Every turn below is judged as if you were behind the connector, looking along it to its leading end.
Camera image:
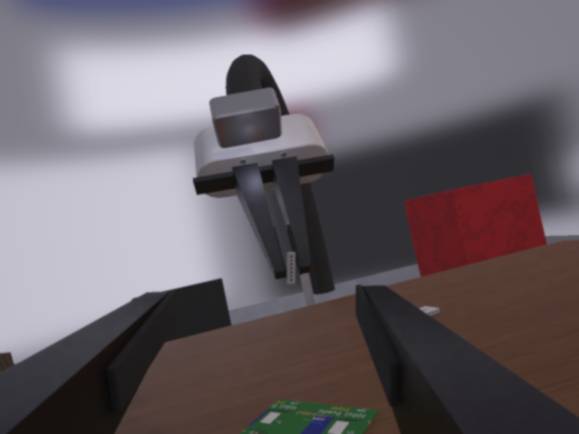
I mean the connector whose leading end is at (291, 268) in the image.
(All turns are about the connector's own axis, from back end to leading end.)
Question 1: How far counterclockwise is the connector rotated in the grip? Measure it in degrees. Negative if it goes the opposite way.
11.8
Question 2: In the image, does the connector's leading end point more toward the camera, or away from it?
Toward
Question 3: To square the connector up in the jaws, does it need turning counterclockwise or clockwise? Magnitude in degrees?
Clockwise, 11.8 degrees
